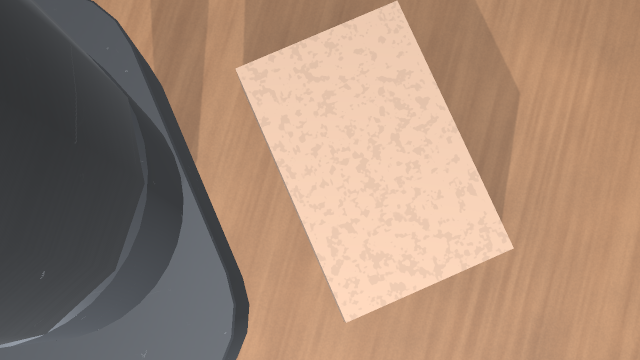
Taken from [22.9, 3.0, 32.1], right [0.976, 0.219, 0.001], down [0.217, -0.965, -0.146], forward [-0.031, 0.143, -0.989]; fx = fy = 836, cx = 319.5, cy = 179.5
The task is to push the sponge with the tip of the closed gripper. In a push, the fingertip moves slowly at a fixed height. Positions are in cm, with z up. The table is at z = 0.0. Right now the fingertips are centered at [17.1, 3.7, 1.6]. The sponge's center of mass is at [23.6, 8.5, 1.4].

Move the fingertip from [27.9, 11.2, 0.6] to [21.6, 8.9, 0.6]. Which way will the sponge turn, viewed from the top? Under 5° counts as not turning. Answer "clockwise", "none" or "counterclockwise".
counterclockwise
